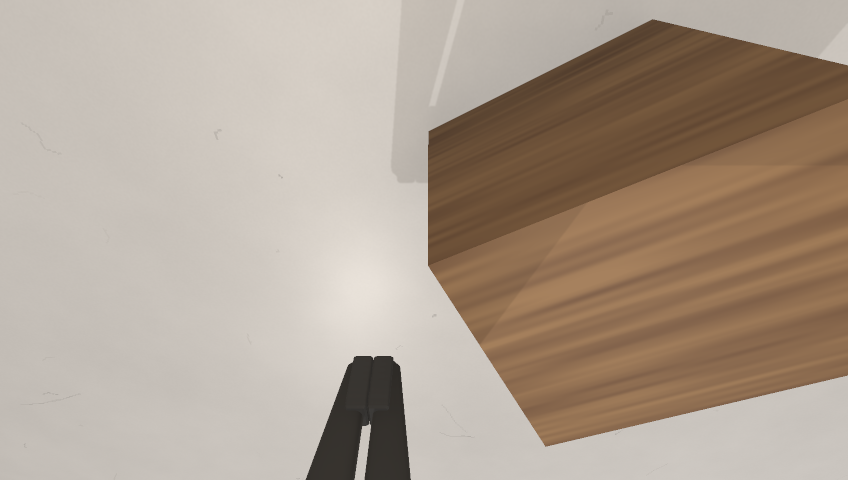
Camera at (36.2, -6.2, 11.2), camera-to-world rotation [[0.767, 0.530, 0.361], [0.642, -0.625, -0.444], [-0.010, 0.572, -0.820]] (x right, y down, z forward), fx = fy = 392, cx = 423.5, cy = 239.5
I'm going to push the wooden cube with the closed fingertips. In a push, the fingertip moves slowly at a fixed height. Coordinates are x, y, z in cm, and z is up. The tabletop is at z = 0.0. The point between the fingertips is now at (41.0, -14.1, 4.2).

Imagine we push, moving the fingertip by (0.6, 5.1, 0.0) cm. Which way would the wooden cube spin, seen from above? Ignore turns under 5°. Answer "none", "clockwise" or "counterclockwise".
clockwise

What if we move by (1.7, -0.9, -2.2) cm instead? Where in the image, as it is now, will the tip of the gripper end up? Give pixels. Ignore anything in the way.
(406, 344)

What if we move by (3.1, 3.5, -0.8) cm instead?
(536, 326)

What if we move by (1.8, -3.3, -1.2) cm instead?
(365, 404)
